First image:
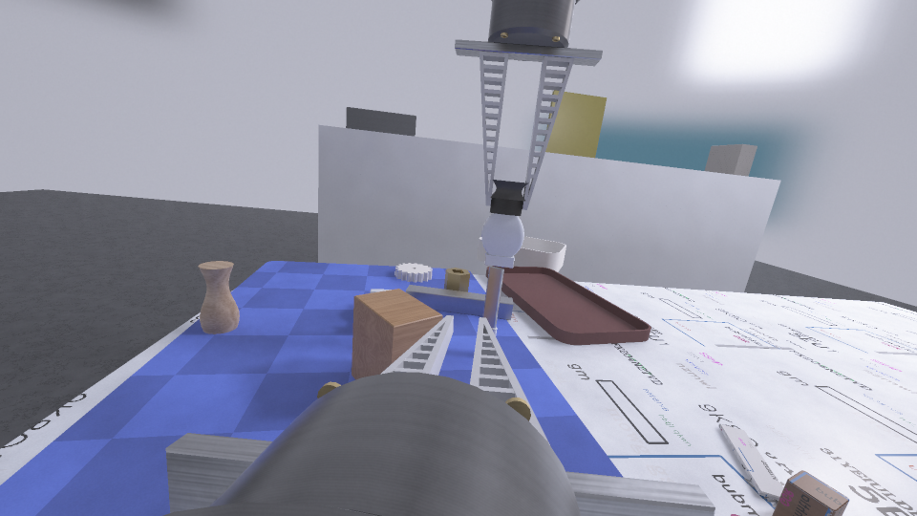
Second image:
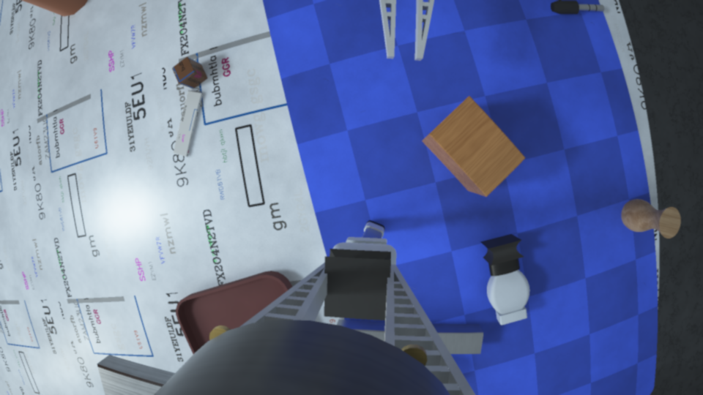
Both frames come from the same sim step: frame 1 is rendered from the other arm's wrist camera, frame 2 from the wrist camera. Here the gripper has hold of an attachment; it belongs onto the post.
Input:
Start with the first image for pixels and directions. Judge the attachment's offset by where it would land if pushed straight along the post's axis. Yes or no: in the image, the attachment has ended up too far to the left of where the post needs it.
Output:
No
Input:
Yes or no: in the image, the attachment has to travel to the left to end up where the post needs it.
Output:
Yes
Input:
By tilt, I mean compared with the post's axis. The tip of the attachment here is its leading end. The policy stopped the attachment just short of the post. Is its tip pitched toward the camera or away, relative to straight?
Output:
Its tip is pitched toward the camera.
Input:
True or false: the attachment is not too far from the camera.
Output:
False
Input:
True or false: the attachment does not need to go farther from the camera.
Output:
True
